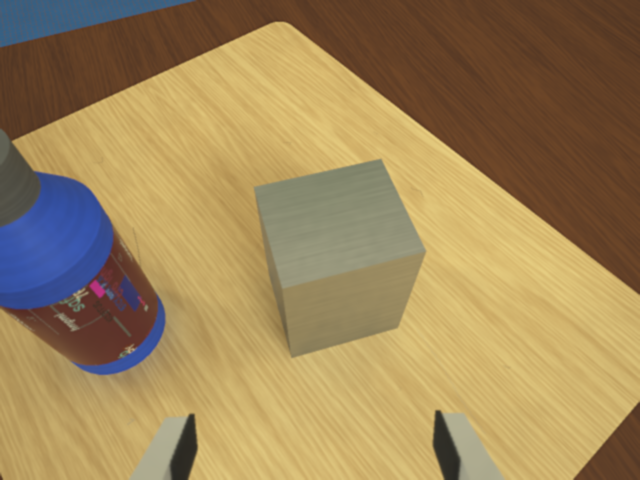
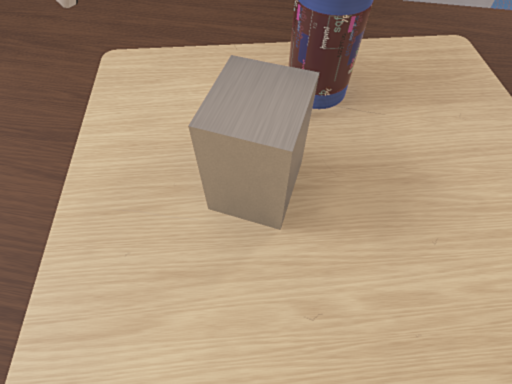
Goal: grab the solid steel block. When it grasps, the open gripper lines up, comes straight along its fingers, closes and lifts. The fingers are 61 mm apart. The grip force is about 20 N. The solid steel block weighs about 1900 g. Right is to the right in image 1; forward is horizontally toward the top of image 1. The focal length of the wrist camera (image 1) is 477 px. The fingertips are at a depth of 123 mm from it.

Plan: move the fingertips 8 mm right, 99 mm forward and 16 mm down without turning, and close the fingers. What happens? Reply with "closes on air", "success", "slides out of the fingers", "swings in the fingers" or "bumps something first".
closes on air

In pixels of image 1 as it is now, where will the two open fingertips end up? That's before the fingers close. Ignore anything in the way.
(259, 176) and (411, 175)

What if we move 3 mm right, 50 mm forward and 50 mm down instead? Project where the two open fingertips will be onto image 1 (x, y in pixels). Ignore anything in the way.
(248, 326) and (400, 324)

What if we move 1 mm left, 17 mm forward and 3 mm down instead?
(201, 370) and (418, 367)
